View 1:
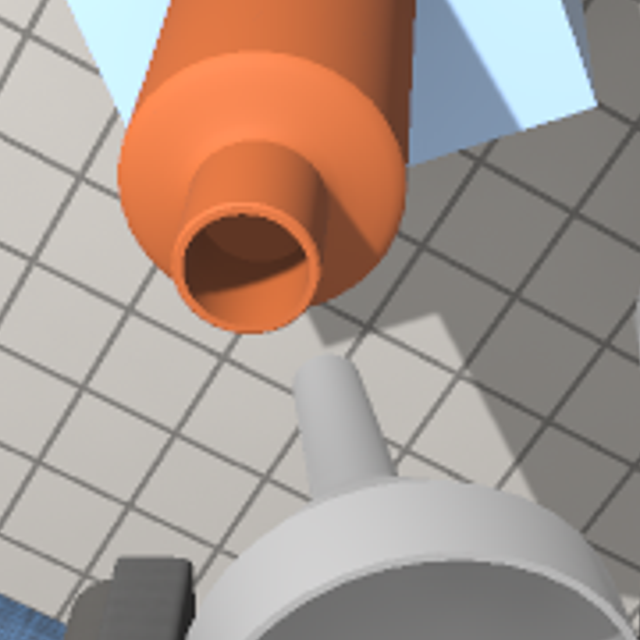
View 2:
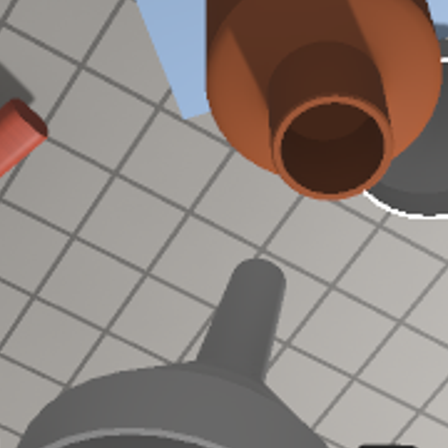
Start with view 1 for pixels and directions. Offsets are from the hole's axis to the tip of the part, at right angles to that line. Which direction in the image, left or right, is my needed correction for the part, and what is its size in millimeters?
Left, 10.9 mm
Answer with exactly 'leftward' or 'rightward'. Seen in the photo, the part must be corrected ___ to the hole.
leftward
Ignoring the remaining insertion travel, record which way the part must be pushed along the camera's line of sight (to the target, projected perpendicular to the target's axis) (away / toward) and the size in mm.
Away, 4.9 mm
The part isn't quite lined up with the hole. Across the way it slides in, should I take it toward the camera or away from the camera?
away
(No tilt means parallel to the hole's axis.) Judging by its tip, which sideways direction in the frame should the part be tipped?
Right
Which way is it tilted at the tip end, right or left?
left
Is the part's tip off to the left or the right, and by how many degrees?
The left, 11°
